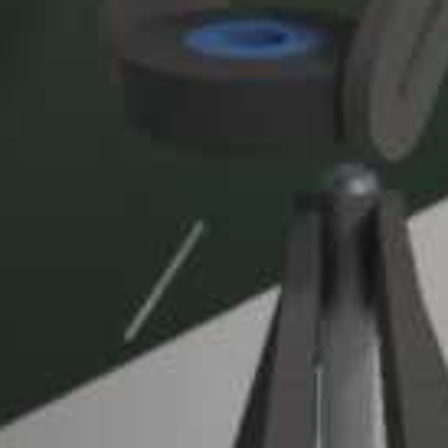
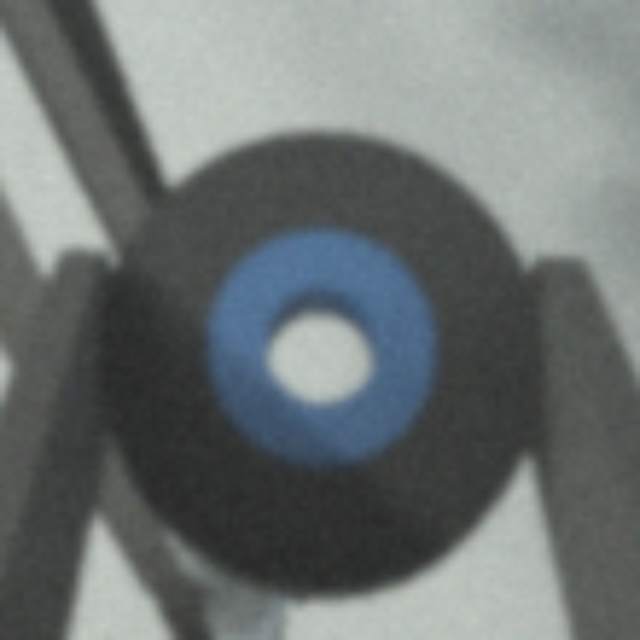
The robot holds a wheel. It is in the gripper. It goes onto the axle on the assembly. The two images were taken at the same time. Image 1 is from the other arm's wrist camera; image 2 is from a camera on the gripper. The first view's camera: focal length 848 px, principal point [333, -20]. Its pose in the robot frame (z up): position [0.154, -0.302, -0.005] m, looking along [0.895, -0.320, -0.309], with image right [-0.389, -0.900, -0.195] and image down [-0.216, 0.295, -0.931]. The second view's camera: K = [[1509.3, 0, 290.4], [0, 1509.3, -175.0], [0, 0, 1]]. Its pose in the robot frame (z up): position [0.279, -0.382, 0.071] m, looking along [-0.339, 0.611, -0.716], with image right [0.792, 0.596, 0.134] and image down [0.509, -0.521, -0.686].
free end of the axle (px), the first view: [348, 172]
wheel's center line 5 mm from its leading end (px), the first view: [254, 70]
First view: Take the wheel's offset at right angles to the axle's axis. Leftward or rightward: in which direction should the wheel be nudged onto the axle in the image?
Rightward
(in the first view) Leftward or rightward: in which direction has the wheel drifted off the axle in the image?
Leftward
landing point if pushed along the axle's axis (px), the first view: [256, 189]
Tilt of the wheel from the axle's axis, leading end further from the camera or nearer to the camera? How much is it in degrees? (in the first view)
nearer, 1 degree
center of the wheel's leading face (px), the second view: [319, 368]
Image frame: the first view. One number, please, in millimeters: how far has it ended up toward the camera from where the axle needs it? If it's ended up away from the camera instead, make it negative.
+5.1 mm
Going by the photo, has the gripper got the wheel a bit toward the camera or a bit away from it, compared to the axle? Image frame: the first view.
A bit toward the camera, 5.1 mm.
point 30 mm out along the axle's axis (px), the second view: [209, 470]
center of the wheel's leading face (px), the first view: [254, 104]
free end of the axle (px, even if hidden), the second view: [220, 533]
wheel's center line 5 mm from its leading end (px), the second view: [320, 355]
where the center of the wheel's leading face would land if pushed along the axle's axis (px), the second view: [315, 401]
